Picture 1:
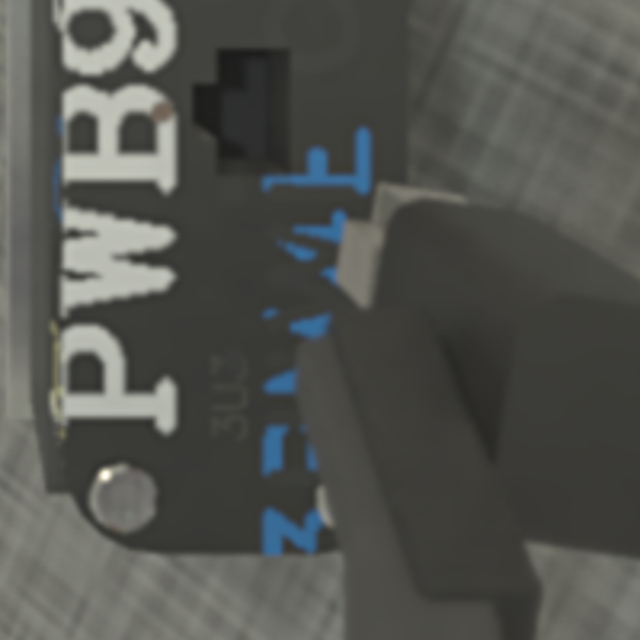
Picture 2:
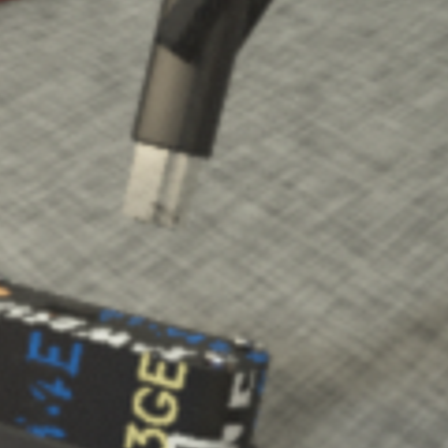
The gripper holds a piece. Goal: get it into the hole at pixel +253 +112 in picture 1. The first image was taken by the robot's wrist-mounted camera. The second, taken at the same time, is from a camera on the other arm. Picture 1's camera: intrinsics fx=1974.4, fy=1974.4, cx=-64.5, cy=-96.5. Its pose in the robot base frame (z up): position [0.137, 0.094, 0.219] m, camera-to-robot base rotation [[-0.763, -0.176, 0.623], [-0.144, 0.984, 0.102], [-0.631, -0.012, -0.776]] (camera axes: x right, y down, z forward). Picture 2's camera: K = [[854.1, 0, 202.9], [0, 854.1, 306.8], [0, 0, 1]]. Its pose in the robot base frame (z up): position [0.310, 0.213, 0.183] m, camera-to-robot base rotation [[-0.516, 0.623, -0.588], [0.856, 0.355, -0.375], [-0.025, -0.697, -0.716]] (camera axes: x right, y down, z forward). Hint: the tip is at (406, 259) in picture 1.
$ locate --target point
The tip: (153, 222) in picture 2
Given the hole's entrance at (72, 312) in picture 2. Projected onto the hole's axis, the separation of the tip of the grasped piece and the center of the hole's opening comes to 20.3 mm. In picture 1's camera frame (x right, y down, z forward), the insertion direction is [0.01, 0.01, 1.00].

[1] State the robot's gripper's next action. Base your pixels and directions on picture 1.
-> Tilt the piece's tail end 2° up in the image, pivoting on its tip. Turn it 9° counterclockwise, as seen from its tail end. Move the piece 9 mm left and 10 mm up in the image. Then push it straight in.
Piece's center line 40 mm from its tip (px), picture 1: (570, 394)
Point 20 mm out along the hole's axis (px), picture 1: (291, 134)
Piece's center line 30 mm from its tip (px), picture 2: (188, 76)
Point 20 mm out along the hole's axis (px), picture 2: (89, 213)
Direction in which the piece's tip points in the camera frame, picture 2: [-0.24, 0.96, 0.15]
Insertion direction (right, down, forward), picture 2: [-0.20, 0.97, 0.16]
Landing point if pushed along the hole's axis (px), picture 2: (134, 319)
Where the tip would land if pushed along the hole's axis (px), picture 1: (355, 222)
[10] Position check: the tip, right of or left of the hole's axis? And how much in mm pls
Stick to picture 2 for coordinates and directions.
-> Right, 13 mm
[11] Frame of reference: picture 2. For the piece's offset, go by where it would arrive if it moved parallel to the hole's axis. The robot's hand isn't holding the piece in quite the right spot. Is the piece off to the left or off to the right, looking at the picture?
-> It's off to the right.
